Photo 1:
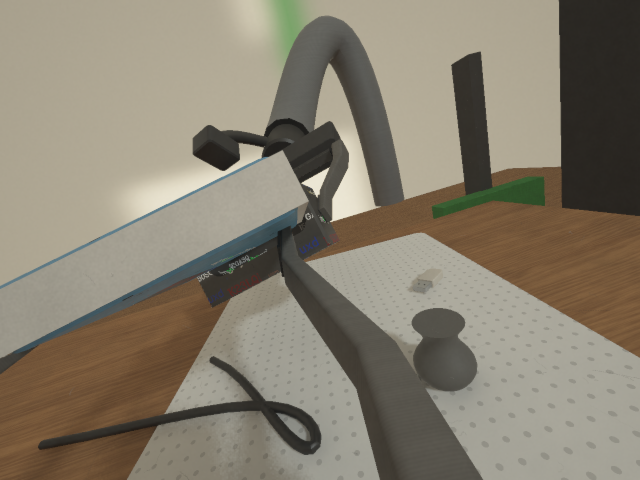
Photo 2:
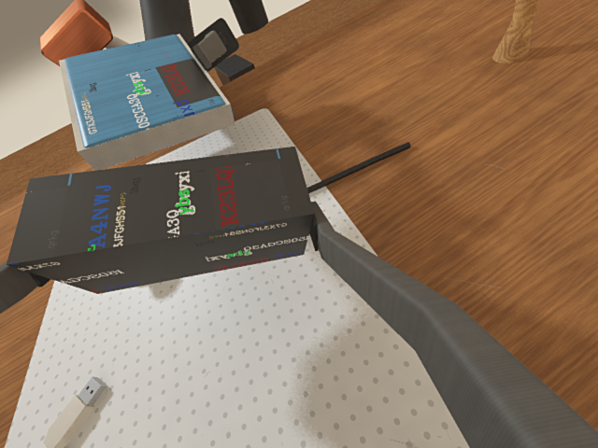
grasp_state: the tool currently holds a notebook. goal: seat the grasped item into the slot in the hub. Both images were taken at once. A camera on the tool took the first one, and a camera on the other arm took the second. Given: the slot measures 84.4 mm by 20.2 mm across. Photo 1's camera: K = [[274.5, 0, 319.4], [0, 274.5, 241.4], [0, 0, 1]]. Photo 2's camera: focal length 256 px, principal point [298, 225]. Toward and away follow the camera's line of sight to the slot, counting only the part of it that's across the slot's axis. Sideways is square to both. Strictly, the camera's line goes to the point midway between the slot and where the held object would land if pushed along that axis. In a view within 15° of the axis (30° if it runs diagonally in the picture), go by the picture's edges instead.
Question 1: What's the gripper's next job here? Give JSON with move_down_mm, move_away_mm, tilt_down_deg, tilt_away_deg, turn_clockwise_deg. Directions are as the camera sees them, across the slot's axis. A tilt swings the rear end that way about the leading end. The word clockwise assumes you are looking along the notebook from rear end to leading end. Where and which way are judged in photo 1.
{"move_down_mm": 1.6, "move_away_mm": 6.5, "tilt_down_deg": 0, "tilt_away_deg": 18, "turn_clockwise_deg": -1}
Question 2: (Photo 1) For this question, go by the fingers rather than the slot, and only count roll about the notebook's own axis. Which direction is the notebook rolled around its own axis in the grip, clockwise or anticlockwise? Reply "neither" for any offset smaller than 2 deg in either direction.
anticlockwise
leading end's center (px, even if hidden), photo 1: [234, 242]
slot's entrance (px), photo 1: [253, 242]
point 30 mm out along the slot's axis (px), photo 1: [230, 246]
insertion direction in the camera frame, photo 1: [0.23, -0.07, 0.97]
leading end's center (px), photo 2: [166, 136]
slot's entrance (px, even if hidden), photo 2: [180, 186]
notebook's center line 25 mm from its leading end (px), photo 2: [154, 111]
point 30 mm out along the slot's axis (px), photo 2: [178, 141]
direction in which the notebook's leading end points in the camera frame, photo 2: [0.50, 0.74, -0.44]
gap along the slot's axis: 35.8 mm
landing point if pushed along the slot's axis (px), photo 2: [166, 189]
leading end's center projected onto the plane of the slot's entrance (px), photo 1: [261, 238]
